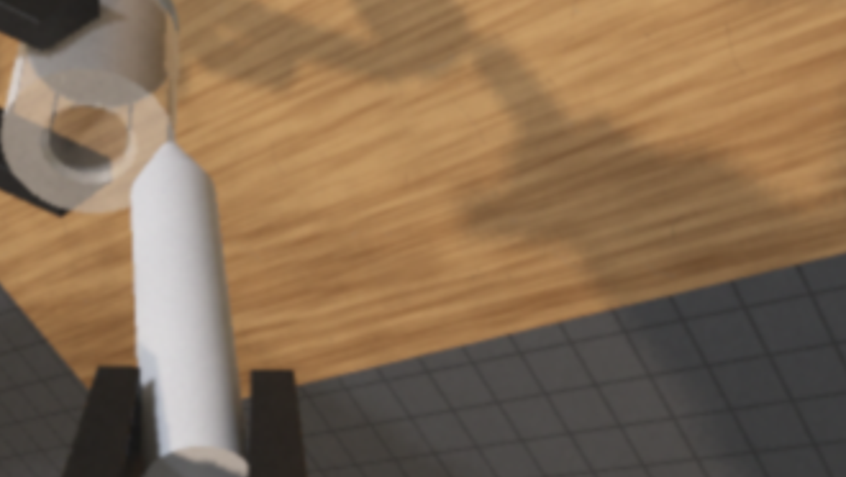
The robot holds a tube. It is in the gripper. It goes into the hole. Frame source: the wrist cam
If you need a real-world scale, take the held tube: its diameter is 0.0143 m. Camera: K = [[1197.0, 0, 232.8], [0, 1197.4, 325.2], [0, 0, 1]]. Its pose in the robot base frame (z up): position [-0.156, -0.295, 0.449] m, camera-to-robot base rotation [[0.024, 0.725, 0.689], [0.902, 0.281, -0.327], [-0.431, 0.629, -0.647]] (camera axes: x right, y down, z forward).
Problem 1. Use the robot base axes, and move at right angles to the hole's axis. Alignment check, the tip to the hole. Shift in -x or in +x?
+x
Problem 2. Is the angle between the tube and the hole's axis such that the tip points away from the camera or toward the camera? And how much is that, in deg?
1° away
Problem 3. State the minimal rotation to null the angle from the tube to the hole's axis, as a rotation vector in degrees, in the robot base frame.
[4, 0, 0]
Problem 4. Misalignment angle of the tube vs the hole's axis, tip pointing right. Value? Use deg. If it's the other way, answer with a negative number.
-4
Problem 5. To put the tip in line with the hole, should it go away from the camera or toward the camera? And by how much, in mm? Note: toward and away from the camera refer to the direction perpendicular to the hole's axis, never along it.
3.9 mm away
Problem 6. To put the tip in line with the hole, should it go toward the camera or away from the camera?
Away
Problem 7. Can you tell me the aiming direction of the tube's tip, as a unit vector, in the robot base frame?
[0.00, -0.51, -0.86]
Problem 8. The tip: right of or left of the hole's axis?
Right
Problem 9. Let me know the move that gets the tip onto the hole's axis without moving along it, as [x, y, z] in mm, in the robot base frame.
[1.8, -13.3, 6.7]
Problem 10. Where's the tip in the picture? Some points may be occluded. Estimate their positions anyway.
(170, 150)
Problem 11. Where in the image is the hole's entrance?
(88, 144)
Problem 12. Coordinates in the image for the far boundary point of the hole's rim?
(87, 177)
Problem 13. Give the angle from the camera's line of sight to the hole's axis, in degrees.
35
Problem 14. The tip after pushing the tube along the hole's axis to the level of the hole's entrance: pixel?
(170, 133)
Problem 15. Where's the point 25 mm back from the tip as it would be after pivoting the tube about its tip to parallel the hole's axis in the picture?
(167, 241)
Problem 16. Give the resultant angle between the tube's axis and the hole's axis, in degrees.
4
